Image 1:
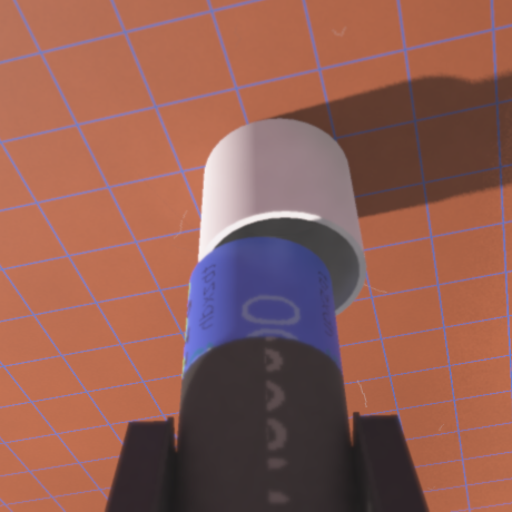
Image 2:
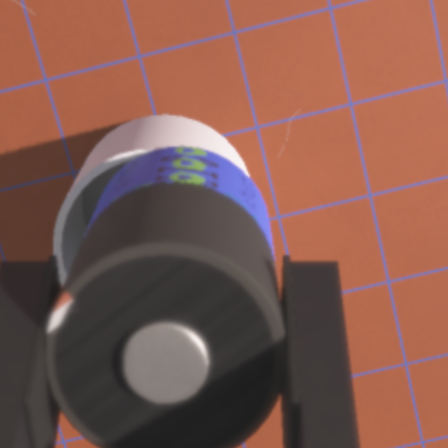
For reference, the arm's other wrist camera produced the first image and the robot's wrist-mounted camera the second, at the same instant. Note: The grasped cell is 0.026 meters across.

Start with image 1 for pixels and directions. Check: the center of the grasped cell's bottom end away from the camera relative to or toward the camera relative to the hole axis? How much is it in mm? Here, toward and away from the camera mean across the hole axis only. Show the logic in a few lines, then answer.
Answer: Image 1: tip at (260, 287), hole at (282, 275)
Image 2: tip at (182, 231), hole at (155, 250)
Let g be the gap along the axis, d the offset away from image 1's camera, and s the offset to the right in image 1
s ≈ -4.1 mm
In image 1 it looks 2.0 mm out along the axis: 0.71 g + 0.7 d + 0.02 s = 2.0
In image 2 it looks -3.4 mm out along the axis: 0.29 g - 0.93 d + 0.22 s = -3.4
Solving: g = 0.2 mm, d = 2.8 mm
Answer: 2.8 mm away

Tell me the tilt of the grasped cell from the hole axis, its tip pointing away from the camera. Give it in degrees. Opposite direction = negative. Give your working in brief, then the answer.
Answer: If it were straight, the grasped cell would be seen about 46° from end-on
It's seen about 46° from end-on
Its tail end leans 46 - 46 = 0°
Answer: 0

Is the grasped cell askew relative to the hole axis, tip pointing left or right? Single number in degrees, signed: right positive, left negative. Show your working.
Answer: Tip at (260, 287)
30 mm back along its center line: (263, 431)
If it were straight, that would be at (263, 431)
The difference has a component of 0.0 px right
At about 6.58 px/mm, that's 0.0 / 6.58 = 0.0 mm
Its tail end leans asin(0.0 / 30) = 0° that way
Answer: 0
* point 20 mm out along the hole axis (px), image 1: (287, 364)
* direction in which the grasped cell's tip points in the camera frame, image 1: [-0.04, -0.65, 0.76]
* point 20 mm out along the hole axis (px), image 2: (146, 293)
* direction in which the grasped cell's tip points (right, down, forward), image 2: [0.00, -0.32, 0.95]
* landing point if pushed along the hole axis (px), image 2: (182, 231)
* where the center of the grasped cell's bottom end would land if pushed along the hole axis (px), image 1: (260, 287)
